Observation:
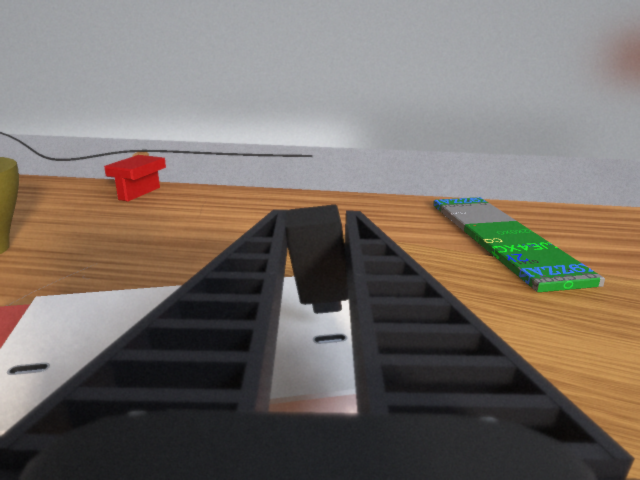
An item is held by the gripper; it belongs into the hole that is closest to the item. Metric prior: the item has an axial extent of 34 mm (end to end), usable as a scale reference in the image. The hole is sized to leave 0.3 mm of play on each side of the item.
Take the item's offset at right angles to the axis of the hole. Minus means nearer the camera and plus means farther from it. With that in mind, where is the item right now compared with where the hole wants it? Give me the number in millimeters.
+4.8 mm
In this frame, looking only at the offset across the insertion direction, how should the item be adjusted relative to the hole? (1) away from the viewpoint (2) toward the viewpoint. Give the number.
2
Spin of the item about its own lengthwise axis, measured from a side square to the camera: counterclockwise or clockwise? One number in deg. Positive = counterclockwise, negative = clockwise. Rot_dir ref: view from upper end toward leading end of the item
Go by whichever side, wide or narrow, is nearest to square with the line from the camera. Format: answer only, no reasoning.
-6
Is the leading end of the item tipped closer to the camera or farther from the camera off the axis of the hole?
farther
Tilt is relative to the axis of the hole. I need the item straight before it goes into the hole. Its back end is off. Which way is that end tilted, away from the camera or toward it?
Toward the camera.
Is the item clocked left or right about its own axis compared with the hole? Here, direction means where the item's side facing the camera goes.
left
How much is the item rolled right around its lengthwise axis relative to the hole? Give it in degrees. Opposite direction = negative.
-11
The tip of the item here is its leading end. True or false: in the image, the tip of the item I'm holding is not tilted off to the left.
True
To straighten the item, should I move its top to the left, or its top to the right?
Top to the right
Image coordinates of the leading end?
(327, 310)
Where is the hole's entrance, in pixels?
(330, 338)
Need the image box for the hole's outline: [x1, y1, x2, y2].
[314, 334, 345, 342]
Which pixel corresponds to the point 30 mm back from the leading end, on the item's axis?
(313, 228)
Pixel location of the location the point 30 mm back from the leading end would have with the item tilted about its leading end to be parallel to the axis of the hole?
(329, 210)
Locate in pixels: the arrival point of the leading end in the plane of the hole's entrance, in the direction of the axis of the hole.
(327, 329)
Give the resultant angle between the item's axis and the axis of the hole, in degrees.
19 degrees
